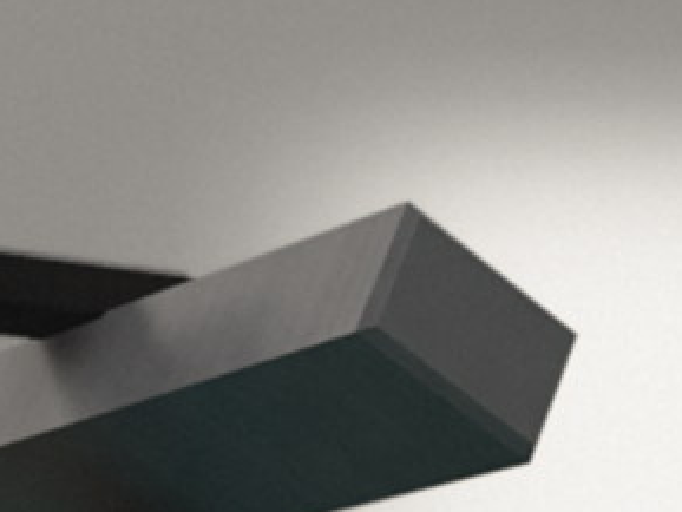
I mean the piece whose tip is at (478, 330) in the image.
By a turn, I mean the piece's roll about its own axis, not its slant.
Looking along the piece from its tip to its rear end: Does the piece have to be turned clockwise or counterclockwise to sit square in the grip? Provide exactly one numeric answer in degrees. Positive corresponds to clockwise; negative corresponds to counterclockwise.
-27

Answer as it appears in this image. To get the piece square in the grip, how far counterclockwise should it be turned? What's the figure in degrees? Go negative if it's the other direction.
27

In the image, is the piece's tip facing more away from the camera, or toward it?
Toward

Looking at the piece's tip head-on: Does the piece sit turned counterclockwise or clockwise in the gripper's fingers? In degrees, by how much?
27 deg clockwise

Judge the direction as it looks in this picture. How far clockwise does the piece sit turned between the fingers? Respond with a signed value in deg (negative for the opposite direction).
27
